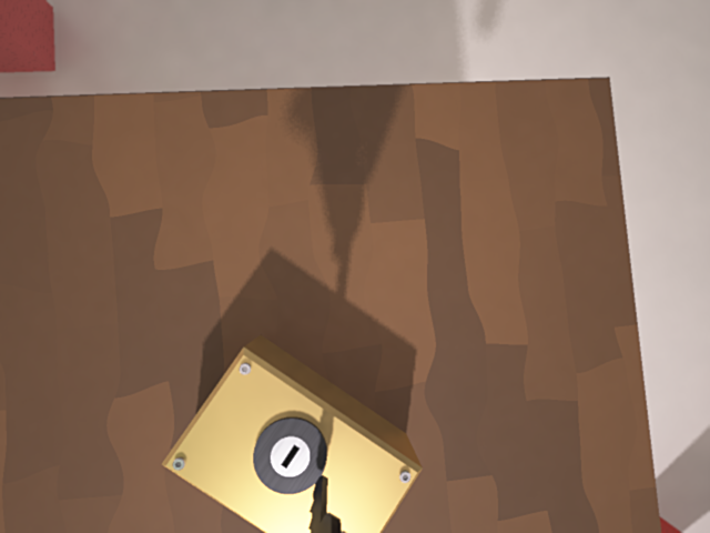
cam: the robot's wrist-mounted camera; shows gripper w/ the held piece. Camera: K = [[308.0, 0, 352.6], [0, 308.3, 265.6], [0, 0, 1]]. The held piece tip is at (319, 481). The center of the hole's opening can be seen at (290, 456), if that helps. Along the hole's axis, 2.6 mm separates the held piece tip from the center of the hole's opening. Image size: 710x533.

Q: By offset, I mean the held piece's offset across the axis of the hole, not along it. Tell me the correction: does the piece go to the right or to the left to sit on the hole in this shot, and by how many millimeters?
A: To the left, 12.1 millimeters
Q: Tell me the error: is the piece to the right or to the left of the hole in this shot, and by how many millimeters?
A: To the right, 12.1 millimeters
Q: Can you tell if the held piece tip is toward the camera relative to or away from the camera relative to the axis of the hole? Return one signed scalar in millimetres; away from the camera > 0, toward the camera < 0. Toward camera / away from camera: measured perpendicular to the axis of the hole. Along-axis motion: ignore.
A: 6.1
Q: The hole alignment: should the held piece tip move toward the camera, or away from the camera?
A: toward
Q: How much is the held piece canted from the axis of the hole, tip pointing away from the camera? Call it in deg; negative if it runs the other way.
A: 0
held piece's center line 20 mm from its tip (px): (316, 524)
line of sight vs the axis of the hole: 29 degrees
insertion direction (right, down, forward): [-0.06, 0.05, 1.00]
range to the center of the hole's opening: 13.7 cm
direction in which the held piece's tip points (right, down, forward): [-0.06, 0.05, 1.00]
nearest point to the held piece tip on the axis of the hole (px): (289, 460)
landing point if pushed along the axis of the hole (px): (320, 477)
